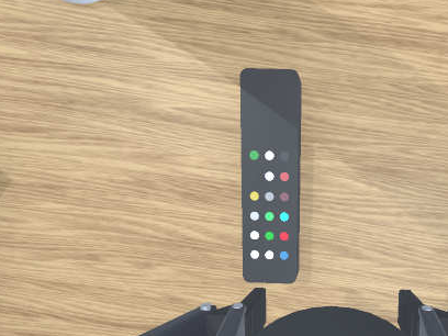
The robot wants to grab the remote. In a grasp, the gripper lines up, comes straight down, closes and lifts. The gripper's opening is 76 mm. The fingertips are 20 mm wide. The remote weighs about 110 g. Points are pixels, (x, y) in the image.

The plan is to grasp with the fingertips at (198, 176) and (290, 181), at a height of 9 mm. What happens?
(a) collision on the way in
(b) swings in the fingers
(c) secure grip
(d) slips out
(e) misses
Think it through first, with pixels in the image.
Way in: a finger hits the remote at (290, 168).
Answer: a
